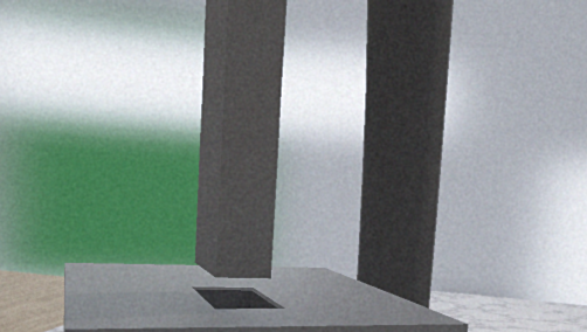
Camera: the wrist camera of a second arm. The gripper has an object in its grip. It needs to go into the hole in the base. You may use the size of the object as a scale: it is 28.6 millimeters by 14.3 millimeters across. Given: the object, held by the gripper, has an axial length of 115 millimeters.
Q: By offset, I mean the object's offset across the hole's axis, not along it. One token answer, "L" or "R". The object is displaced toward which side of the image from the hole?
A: L

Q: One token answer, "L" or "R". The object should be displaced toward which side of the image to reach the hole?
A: R

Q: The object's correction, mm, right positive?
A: 1.7 mm

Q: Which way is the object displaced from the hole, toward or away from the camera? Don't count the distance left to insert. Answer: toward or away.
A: toward

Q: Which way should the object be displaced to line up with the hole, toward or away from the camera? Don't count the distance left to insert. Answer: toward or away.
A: away
